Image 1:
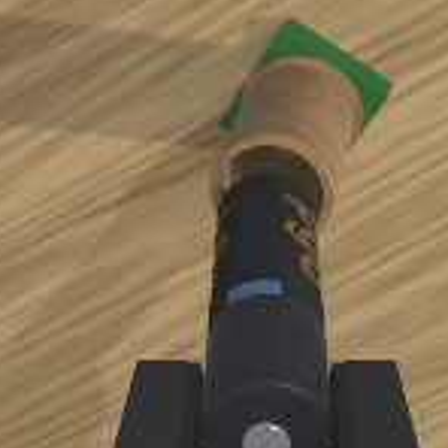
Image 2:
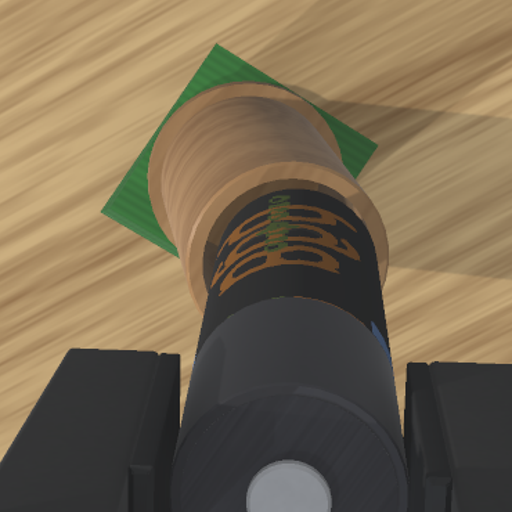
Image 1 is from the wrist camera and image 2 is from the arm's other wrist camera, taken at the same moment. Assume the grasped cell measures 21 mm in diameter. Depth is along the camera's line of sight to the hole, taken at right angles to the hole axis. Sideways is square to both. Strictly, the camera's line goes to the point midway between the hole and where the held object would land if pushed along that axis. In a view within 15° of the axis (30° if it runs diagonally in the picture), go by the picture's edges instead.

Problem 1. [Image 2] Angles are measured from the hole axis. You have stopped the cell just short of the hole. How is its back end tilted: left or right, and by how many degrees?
Left, 8°
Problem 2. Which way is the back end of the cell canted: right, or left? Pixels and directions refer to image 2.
It's canted left.
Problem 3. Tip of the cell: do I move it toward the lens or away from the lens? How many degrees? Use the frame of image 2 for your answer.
Toward the lens, 5°
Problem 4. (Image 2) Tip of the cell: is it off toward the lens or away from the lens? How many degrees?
Away from the lens, 5°
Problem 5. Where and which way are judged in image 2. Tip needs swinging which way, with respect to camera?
Toward the camera.
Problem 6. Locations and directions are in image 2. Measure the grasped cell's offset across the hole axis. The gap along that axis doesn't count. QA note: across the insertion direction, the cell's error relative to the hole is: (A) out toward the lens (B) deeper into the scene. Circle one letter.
A
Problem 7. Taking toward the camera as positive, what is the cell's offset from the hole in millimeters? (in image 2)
2 mm
